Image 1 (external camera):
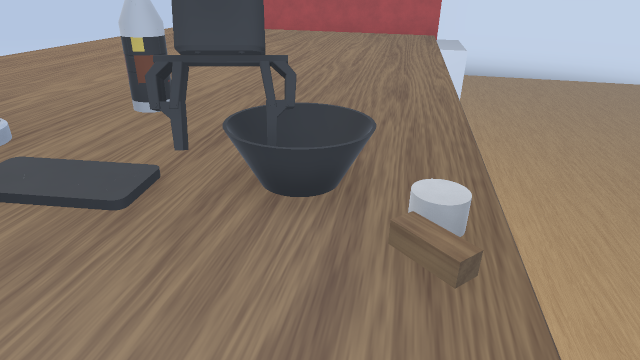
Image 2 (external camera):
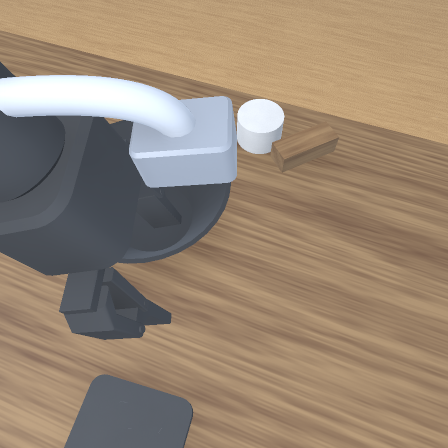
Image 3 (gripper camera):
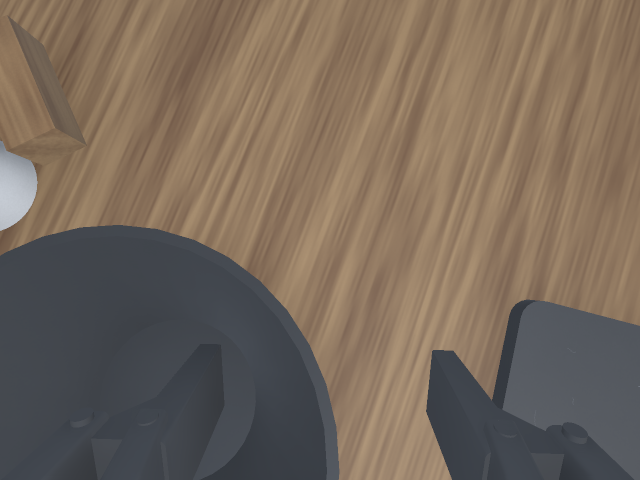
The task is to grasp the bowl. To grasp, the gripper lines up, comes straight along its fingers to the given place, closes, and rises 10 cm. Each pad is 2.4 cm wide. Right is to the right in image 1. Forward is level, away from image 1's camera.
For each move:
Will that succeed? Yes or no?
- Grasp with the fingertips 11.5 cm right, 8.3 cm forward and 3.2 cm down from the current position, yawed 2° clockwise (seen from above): No
